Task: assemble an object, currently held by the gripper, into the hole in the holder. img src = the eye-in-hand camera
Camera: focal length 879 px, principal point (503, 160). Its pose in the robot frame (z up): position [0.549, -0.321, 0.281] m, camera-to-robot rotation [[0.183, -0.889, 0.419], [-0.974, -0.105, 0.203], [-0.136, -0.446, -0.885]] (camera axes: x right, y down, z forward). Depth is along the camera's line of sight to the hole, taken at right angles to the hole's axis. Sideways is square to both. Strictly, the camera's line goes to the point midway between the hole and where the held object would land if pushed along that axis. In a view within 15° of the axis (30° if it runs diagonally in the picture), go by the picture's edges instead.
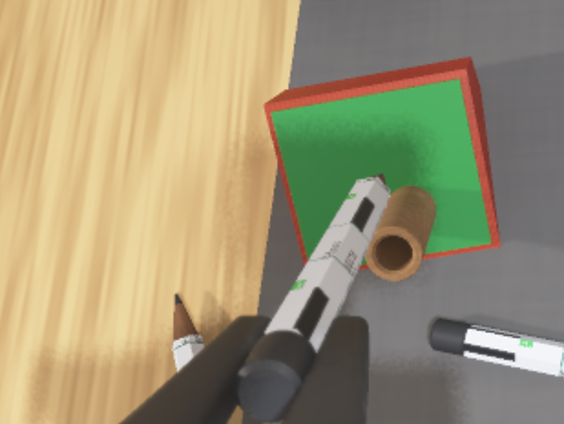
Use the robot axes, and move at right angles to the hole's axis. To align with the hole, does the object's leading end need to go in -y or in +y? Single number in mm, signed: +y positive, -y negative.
-2.7
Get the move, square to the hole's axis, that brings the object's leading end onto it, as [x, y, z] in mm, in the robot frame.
[-19.3, -2.7, -17.4]
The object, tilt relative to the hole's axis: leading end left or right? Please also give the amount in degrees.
left, 1°
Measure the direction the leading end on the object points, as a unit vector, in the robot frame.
[0.64, 0.21, -0.74]
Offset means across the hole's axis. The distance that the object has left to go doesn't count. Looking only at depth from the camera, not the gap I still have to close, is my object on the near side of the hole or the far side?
It's on the near side.
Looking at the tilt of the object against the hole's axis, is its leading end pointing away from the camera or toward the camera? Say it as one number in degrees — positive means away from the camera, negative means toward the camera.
0
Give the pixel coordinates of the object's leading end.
(381, 175)
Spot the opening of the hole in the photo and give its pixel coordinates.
(393, 254)
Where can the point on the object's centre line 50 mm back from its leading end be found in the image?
(349, 237)
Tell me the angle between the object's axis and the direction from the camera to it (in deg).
18°
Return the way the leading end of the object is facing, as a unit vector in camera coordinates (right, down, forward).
[0.01, -0.26, 0.97]
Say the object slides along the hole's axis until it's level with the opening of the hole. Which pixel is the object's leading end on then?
(385, 168)
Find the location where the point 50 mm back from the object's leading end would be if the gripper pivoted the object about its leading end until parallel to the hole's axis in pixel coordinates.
(346, 237)
